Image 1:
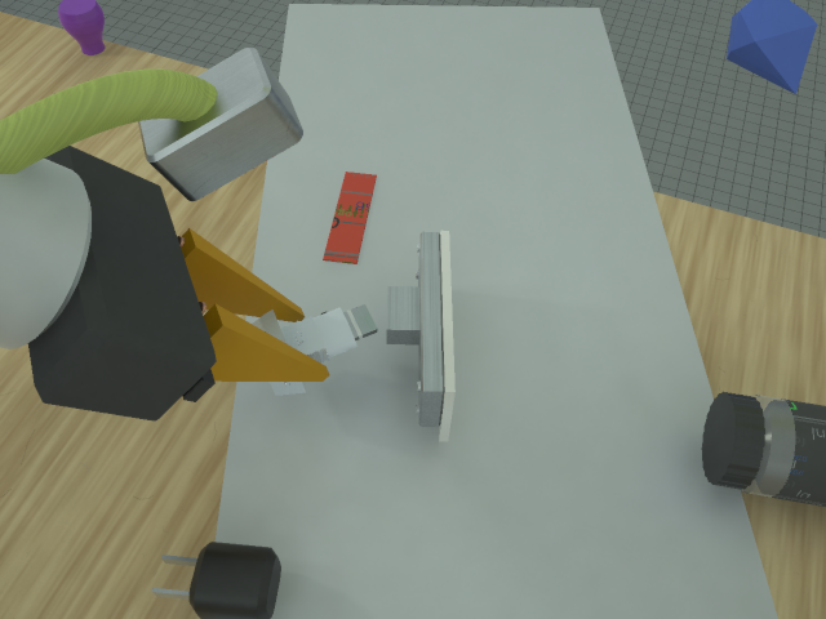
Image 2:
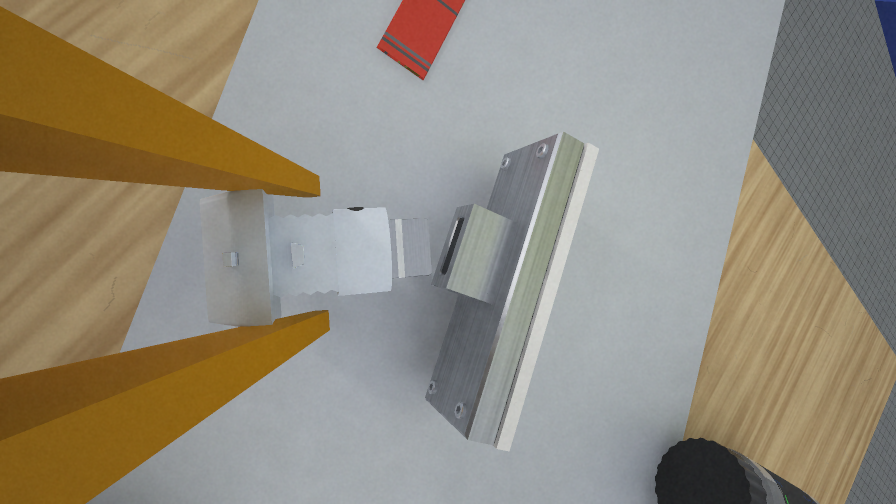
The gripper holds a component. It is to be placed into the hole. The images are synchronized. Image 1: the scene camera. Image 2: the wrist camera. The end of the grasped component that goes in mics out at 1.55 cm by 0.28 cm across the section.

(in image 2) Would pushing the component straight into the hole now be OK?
Not yet. Tilt the component's tail end 24° up in the image and 3° towards the camera, pivoting on its tip. Shift the component 2.7 mm up in the image and 2.1 mm away from the camera. Then slide it straight in.
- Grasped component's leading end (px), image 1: (371, 317)
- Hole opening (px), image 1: (387, 315)
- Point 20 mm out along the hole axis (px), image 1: (343, 314)
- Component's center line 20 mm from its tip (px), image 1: (330, 333)
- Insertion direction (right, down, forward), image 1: [1.00, 0.02, 0.02]
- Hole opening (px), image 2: (451, 245)
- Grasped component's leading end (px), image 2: (428, 246)
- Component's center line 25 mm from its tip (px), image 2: (335, 252)
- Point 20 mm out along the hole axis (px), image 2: (387, 219)
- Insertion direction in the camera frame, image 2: [0.87, 0.34, 0.37]
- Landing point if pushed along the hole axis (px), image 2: (450, 255)
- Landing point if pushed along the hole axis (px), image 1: (387, 318)
